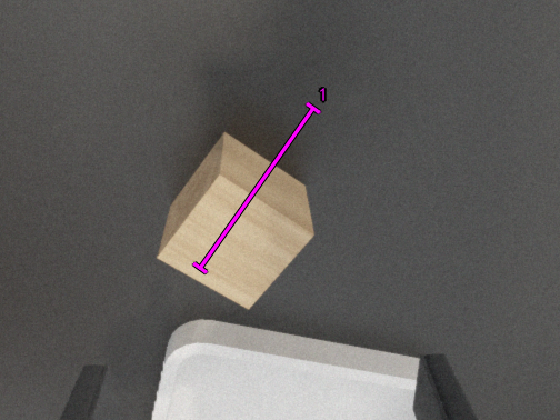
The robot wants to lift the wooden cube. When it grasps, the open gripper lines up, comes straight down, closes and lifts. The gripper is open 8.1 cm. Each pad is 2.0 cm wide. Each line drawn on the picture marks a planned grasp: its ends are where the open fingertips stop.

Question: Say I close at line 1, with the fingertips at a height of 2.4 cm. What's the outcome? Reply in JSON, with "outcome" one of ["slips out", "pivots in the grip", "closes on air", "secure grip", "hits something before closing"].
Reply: {"outcome": "secure grip"}
